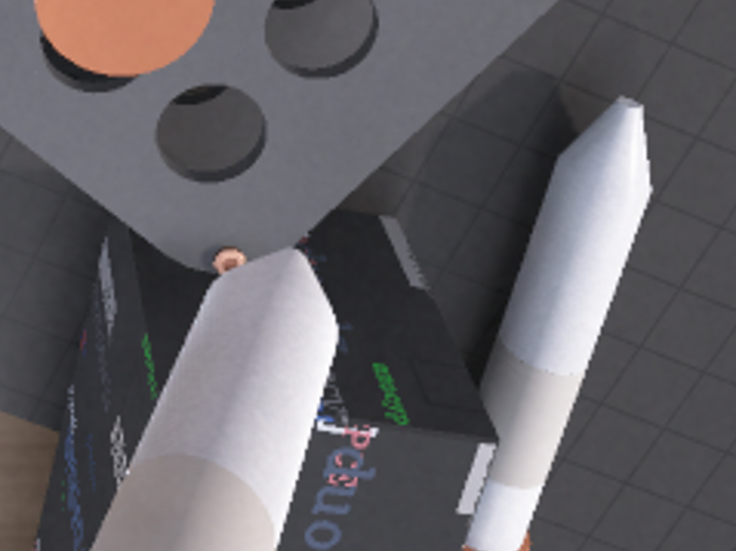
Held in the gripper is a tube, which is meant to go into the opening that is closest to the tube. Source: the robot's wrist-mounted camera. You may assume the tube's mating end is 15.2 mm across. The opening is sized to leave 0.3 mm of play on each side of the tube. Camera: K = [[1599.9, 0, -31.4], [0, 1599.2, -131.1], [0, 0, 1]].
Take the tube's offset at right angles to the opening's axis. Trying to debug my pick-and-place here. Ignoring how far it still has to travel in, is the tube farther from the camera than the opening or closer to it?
Closer
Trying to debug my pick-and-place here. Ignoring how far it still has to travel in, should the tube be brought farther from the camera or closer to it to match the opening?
Farther
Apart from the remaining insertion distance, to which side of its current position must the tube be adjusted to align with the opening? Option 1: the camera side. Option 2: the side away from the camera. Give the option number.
2
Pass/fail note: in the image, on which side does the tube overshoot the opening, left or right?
Right
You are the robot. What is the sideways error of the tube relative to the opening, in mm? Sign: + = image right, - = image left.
+4.9 mm
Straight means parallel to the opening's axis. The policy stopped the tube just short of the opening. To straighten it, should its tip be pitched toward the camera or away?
Its tip should be pitched toward the camera.
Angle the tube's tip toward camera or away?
toward
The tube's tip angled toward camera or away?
away
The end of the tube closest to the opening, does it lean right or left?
It leans right.
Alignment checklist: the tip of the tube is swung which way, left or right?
right
